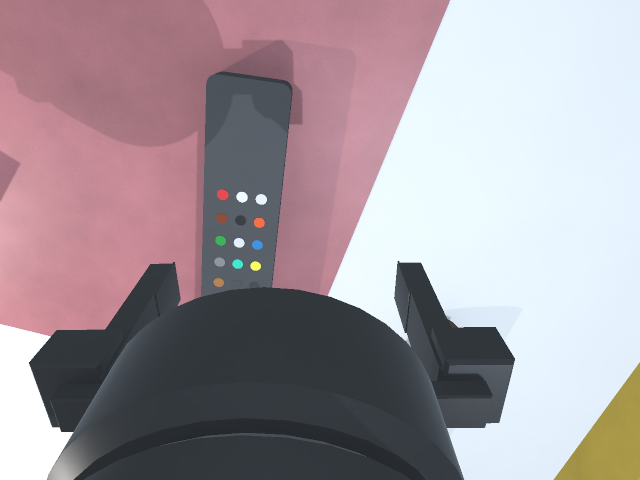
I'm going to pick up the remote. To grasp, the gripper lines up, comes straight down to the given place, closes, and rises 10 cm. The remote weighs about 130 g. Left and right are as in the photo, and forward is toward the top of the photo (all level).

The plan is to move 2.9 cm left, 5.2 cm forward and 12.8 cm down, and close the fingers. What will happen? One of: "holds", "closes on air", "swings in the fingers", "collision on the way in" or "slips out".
holds

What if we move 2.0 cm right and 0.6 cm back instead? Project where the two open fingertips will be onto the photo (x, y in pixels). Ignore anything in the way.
(231, 293) and (445, 292)

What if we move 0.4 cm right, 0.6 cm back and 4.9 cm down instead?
(215, 238) and (385, 237)

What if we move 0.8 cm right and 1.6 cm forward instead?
(192, 243) and (419, 242)

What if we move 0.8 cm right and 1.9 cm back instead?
(203, 321) and (411, 319)

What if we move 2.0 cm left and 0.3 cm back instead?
(125, 288) and (342, 287)

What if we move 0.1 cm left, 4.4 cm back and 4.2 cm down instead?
(211, 312) and (374, 311)

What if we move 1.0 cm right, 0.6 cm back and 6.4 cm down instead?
(233, 227) and (393, 227)

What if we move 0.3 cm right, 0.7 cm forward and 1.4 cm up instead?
(171, 285) and (411, 284)
